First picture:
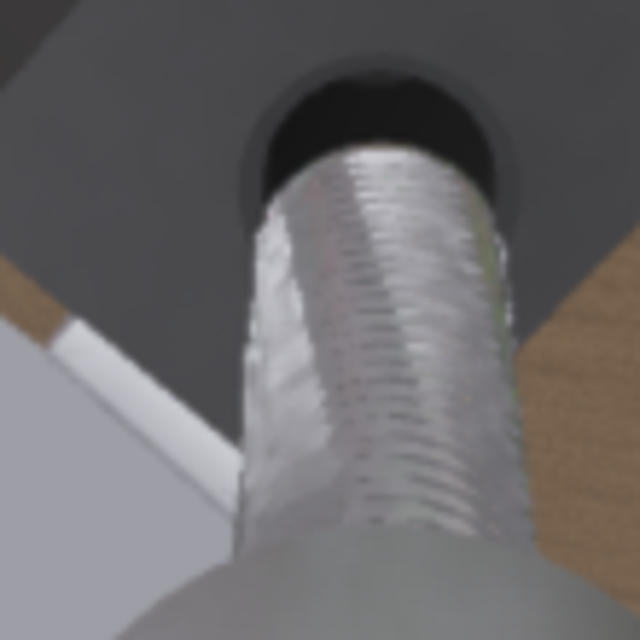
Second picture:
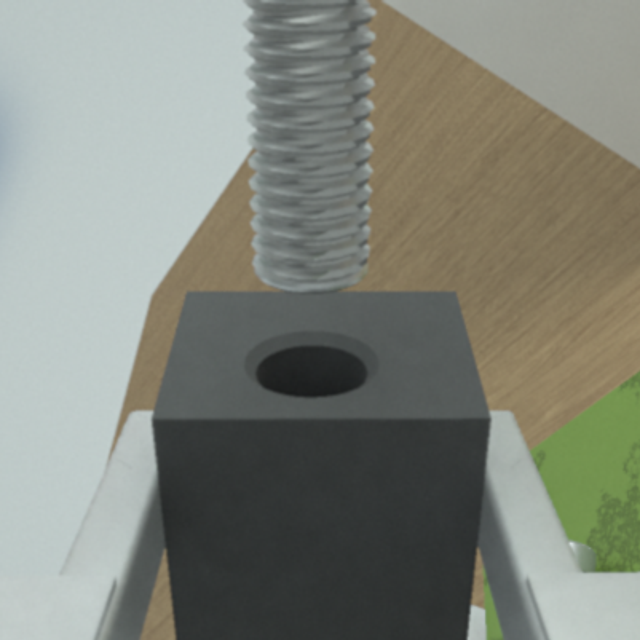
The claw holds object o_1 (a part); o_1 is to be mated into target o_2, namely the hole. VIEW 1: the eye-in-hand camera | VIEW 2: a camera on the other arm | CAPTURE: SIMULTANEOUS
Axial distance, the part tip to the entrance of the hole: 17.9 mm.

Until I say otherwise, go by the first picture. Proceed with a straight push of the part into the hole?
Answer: Yes. It's lined up and straight, so push it straight in.
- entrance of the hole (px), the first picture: (379, 192)
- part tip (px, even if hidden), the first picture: (381, 256)
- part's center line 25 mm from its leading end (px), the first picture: (382, 360)
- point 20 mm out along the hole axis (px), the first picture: (380, 265)
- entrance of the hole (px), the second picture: (311, 362)
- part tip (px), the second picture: (311, 270)
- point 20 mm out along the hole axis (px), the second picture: (310, 259)
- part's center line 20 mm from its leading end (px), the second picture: (310, 155)
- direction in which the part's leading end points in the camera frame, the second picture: [-0.01, 0.86, 0.52]
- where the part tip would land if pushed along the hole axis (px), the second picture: (312, 362)
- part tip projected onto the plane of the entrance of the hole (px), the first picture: (380, 192)
